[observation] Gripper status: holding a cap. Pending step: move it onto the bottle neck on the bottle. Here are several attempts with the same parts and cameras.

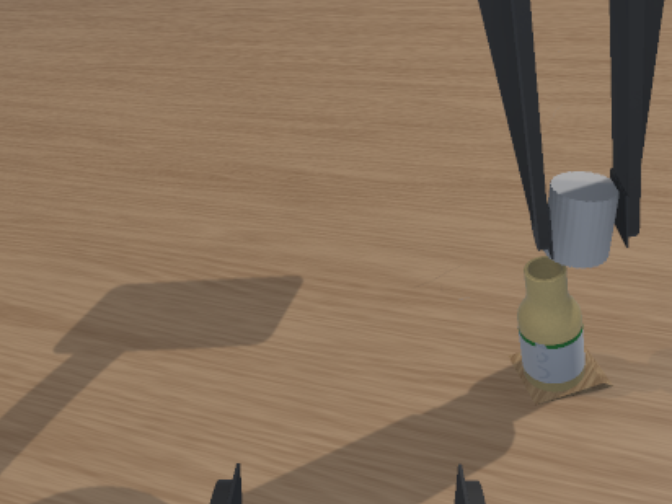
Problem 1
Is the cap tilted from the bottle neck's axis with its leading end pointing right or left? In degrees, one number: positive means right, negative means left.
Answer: -10
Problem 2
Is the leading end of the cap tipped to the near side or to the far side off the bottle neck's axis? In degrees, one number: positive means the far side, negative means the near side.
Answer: -5
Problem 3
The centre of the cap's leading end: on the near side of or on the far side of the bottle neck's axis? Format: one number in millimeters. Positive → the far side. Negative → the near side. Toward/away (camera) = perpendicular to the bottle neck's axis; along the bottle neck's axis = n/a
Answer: 4.5
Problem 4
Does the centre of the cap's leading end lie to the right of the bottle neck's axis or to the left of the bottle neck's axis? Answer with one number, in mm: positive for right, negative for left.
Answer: 9.4

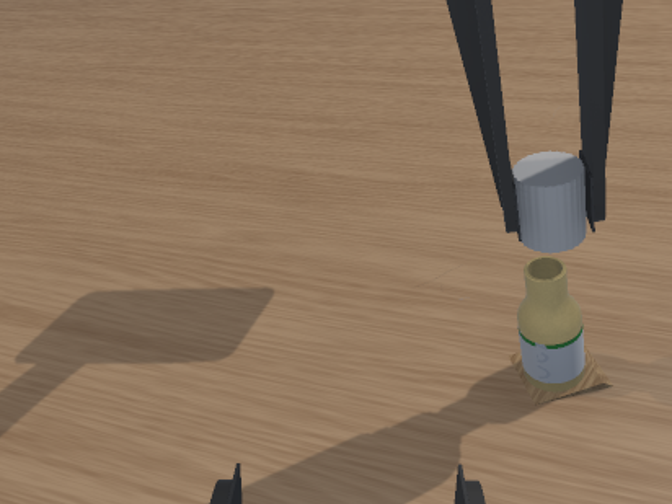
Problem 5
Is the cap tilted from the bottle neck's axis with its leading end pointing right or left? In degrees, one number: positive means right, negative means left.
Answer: -1
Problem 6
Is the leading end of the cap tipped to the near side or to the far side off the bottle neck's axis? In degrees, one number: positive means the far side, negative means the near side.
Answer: 0
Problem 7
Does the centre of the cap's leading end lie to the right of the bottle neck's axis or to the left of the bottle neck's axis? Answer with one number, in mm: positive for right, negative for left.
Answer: 3.0

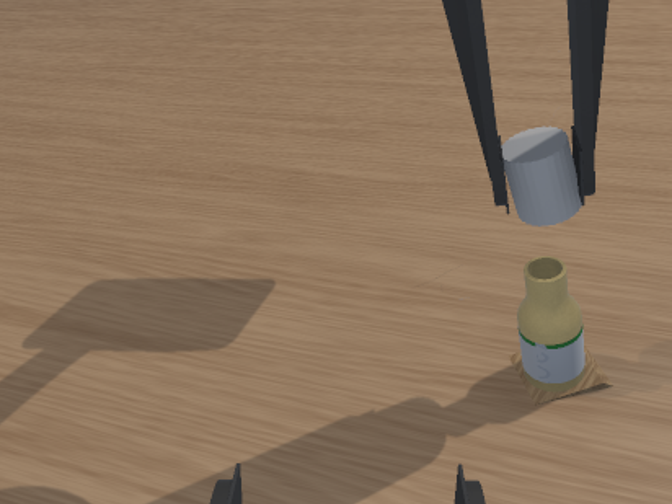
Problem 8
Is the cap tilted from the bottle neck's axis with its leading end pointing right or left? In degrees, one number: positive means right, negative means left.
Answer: 8
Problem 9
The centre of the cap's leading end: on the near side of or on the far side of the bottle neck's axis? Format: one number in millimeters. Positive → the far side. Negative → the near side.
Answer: 8.6
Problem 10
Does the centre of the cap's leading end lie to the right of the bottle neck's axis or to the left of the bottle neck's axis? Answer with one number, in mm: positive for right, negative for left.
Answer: 2.9

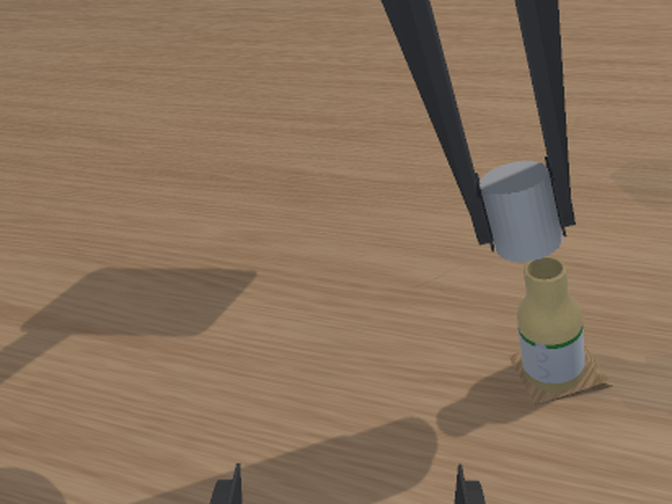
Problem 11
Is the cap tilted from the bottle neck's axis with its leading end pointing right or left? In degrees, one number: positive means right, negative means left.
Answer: 6
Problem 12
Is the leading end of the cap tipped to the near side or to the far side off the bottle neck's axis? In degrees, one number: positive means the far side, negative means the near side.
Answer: -5
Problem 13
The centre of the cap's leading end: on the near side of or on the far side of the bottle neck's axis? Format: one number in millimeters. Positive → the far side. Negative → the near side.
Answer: -3.1
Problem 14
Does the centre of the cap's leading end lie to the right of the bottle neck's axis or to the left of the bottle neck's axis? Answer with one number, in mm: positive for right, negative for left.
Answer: -3.9

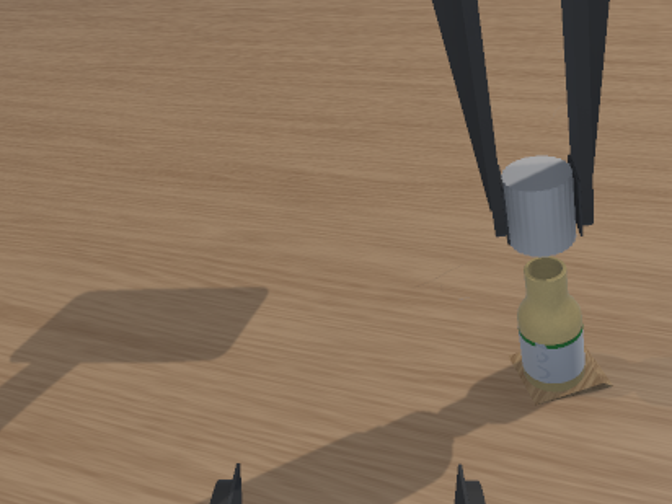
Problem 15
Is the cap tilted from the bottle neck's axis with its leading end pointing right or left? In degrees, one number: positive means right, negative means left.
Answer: 0
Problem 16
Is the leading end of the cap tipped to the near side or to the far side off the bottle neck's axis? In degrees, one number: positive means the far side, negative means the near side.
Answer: 0
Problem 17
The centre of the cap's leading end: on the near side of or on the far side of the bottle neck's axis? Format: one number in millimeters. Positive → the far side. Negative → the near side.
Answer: 0.0
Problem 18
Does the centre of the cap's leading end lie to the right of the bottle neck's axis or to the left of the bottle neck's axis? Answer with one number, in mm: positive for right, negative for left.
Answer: 0.0

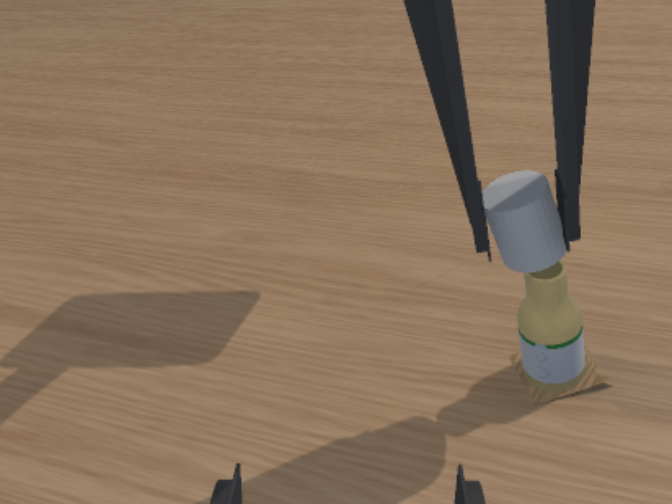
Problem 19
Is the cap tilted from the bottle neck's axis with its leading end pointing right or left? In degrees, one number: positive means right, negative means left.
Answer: 11
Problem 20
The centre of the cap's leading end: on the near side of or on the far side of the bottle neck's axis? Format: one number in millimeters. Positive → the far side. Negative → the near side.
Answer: -3.4
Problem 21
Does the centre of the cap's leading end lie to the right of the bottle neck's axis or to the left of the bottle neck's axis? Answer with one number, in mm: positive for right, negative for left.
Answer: -2.4
